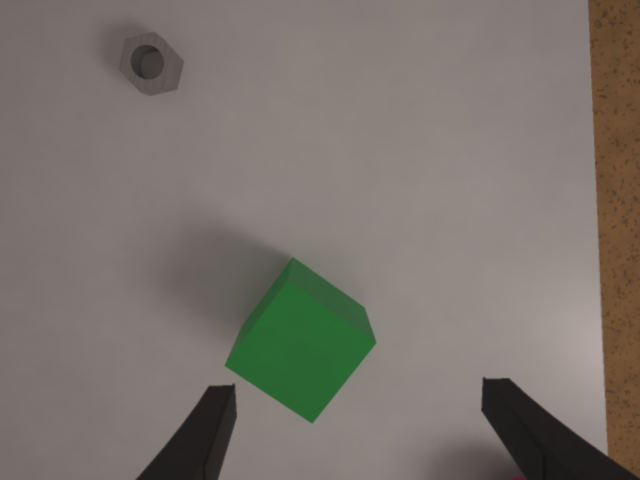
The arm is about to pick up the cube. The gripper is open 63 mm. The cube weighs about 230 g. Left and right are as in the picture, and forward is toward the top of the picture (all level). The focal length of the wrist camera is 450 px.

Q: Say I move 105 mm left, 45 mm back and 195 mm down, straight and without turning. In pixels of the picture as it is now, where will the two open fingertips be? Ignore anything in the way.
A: [135, 313] and [226, 311]

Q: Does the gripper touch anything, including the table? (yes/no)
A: yes
